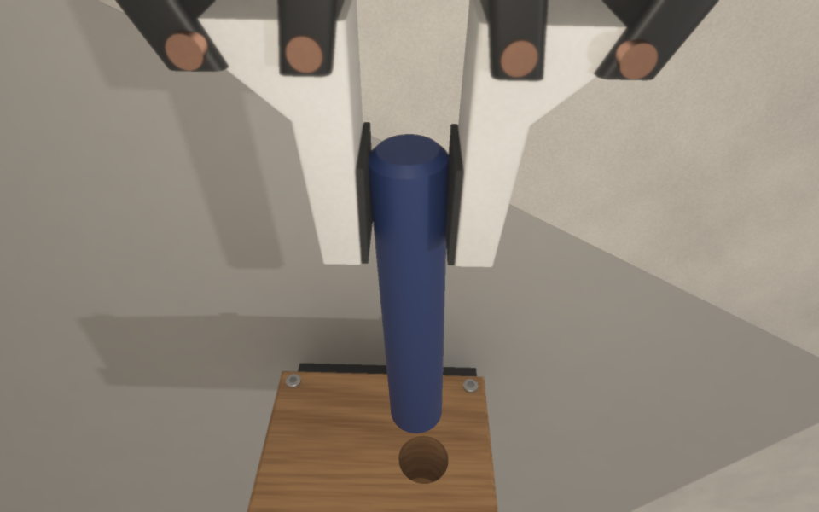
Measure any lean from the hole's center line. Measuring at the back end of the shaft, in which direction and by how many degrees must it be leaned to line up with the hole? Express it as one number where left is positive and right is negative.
-3°

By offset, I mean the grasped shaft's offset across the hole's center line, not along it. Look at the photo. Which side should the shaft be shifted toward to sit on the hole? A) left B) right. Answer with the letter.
B

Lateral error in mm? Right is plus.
-2.9 mm

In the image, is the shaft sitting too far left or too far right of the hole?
Left
